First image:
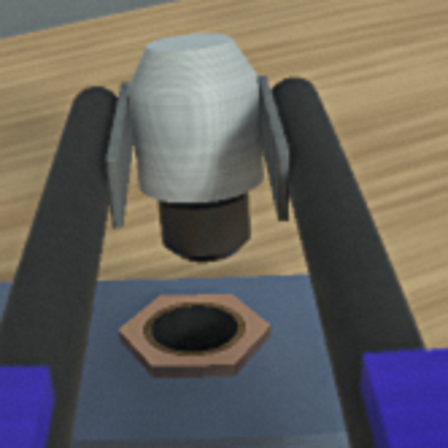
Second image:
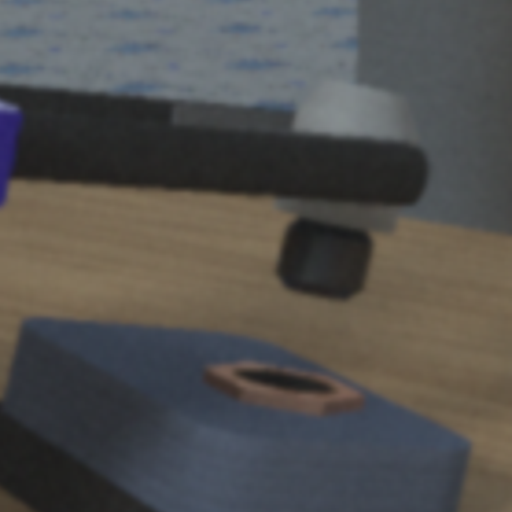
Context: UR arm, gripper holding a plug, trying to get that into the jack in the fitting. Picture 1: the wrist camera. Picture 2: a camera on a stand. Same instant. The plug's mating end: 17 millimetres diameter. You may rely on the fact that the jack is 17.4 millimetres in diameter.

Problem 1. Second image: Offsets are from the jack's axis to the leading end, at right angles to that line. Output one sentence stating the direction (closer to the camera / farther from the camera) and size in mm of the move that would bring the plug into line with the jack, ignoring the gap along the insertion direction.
Move it 2.5 mm farther from the camera.
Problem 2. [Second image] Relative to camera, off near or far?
Near
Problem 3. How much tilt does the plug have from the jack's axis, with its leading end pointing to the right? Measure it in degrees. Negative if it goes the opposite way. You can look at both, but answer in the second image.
-1
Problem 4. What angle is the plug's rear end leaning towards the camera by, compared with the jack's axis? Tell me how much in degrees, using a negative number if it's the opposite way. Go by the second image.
-3
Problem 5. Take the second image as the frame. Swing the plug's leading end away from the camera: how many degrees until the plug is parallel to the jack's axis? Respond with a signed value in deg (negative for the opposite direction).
3
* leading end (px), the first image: (207, 249)
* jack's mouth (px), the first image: (194, 327)
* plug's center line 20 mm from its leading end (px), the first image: (198, 148)
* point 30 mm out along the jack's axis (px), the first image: (187, 188)
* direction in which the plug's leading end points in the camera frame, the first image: [0.10, 0.95, 0.30]
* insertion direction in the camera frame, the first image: [0.06, 0.94, 0.34]
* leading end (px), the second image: (315, 294)
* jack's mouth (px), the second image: (285, 381)
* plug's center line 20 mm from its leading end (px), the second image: (341, 189)
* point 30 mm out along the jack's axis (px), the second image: (321, 224)
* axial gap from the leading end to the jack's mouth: 17.3 mm
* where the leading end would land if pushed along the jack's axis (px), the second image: (295, 385)
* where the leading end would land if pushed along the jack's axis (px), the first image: (210, 326)
